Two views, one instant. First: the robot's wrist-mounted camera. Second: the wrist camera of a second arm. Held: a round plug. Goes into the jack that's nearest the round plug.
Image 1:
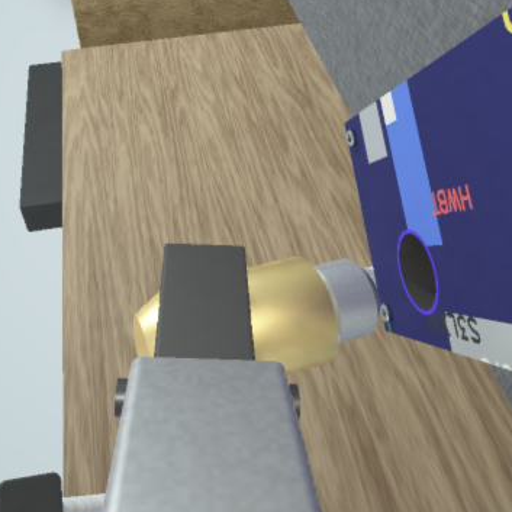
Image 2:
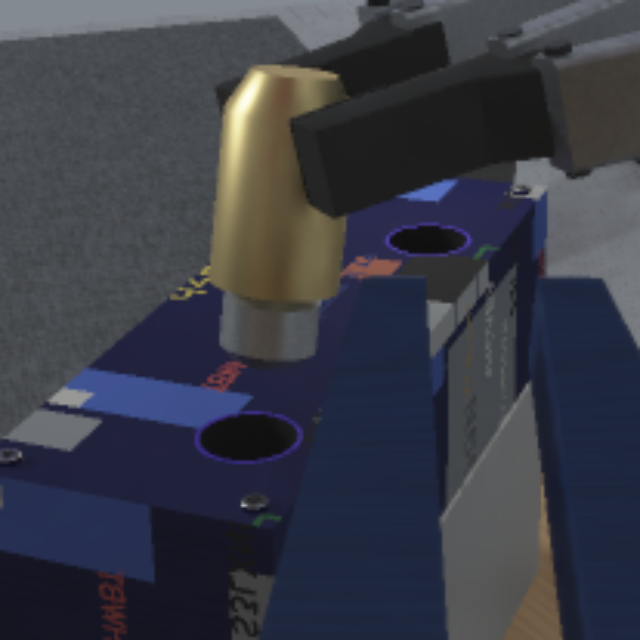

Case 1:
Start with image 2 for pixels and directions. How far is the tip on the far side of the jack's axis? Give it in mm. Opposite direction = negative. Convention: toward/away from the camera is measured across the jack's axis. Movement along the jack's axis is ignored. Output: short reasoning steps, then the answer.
Image 2: tip at (266, 359), jack at (248, 437)
Image 1: tip at (364, 294), jack at (416, 271)
Let g be the gap along the axis, d the offset away from image 2's camera, and s the offset to the right in image 2
s ≈ 3.8 mm
In image 2 it looks 13.6 mm out along the axis: 0.88 g + 0.47 d = 13.6
In image 1 it looks 12.1 mm out along the axis: 0.92 g - 0.38 d - 0.14 s = 12.1
Solving: g = 14.5 mm, d = 1.8 mm
Answer: +1.8

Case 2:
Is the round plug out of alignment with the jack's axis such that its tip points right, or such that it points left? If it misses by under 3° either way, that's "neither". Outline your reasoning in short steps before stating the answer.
Tip at (266, 359)
50 mm back along its center line: (294, 80)
If it were straight, that would be at (254, 89)
The difference has a component of 40.8 px right
At about 5.93 px/mm, that's 40.8 / 5.93 = 6.9 mm
Its back end leans asin(6.9 / 50) = 8° that way, so its tip points left
Answer: left

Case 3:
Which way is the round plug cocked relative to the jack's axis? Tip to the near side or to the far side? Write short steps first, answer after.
If it were straight, the round plug would be seen about 64° from end-on
It's seen about 73° from end-on
Its back end leans 73 - 64 = 9° to the far side, so its tip points to the near side
Answer: near side

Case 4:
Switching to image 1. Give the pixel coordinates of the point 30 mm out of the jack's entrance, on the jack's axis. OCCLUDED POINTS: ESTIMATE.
(292, 291)

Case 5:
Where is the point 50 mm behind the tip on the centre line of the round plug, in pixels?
(149, 351)

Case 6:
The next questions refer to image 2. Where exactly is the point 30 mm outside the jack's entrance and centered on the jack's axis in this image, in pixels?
(241, 284)

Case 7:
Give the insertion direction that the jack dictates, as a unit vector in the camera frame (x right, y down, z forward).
[0.03, 0.91, 0.41]

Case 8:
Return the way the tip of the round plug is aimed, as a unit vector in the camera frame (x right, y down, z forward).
[-0.10, 0.96, 0.26]

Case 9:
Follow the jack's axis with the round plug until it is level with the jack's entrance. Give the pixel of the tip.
(269, 431)

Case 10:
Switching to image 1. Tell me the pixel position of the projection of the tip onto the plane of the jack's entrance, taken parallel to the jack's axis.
(425, 284)

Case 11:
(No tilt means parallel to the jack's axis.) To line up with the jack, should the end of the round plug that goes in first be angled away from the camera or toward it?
toward
